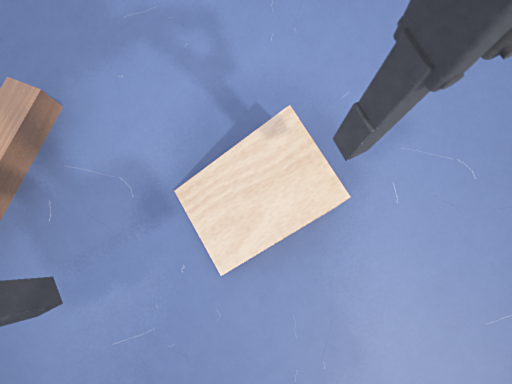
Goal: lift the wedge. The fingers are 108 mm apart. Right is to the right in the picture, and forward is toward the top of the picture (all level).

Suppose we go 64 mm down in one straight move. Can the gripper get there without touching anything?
No.
